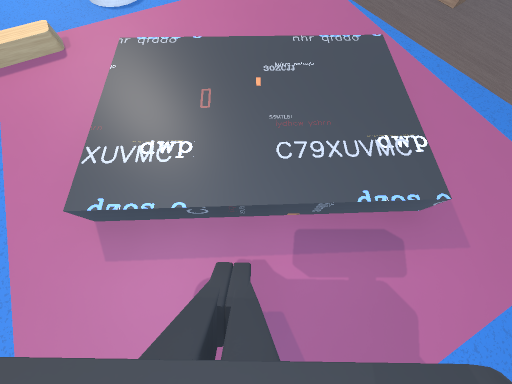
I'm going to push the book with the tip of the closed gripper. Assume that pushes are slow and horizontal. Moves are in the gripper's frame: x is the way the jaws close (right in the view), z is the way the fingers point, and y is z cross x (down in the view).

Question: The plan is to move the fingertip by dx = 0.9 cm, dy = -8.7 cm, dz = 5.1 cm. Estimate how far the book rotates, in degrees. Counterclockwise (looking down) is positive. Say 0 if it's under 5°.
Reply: 0

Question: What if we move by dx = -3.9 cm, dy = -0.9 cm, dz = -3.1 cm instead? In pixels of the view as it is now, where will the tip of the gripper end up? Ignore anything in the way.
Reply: (109, 305)
